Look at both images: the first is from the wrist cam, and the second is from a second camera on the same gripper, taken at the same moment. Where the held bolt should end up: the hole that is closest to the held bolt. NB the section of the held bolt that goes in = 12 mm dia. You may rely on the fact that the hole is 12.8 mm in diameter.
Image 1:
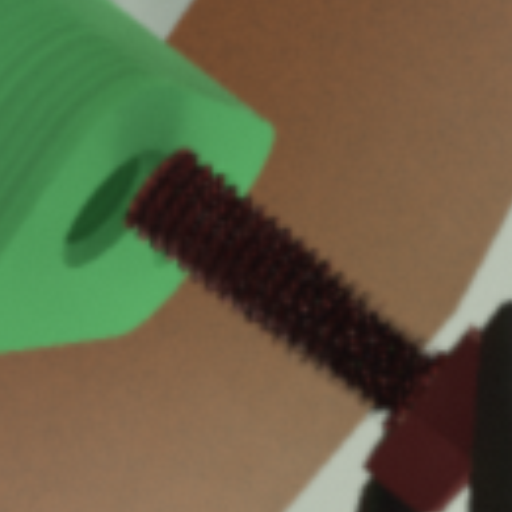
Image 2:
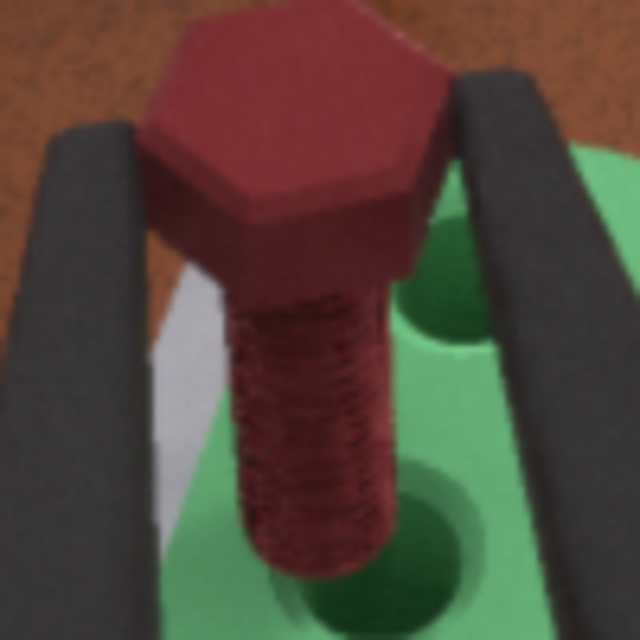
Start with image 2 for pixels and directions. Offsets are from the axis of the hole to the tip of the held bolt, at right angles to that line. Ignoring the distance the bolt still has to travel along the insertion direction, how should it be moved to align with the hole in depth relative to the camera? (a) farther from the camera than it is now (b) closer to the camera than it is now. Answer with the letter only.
b

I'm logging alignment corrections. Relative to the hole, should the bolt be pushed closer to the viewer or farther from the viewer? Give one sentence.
It should be pushed closer to the viewer.

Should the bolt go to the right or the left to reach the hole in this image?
The right

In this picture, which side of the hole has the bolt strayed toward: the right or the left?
It has strayed toward the left.

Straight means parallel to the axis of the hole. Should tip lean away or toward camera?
away

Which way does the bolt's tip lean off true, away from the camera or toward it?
Toward

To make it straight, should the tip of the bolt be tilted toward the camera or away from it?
The tip should be tilted 5.3° away from the camera.

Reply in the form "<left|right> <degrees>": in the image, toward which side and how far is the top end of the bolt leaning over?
right 3.2
